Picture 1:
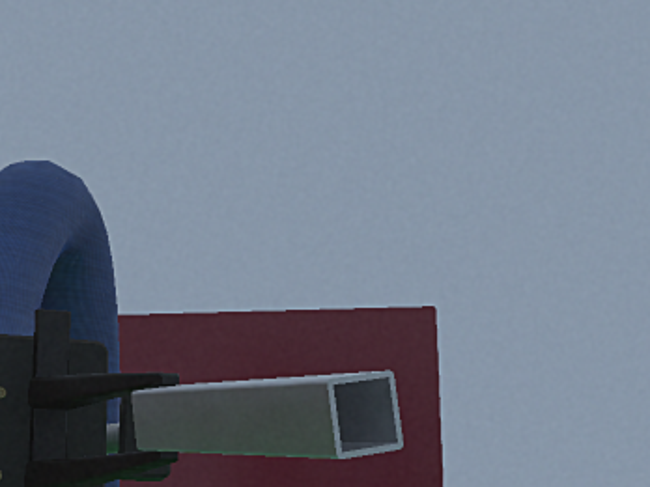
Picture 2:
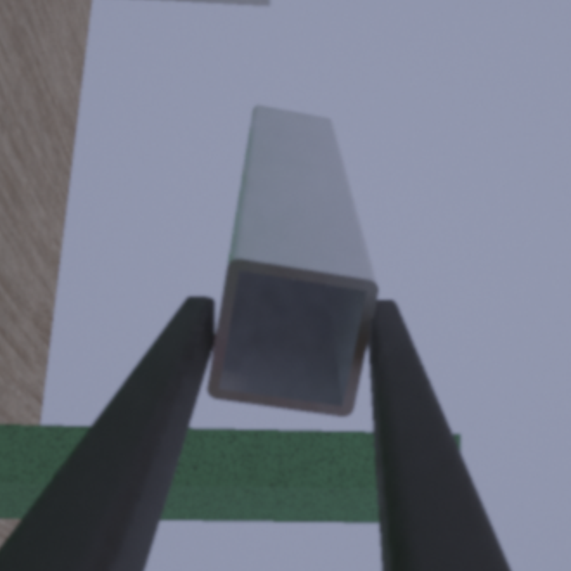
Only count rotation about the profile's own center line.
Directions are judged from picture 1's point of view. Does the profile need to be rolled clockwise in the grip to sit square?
yes
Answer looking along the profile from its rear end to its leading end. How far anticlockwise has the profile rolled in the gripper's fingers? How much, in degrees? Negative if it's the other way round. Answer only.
-10
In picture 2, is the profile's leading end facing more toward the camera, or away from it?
away
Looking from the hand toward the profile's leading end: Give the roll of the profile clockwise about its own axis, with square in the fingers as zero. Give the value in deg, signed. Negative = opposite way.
10
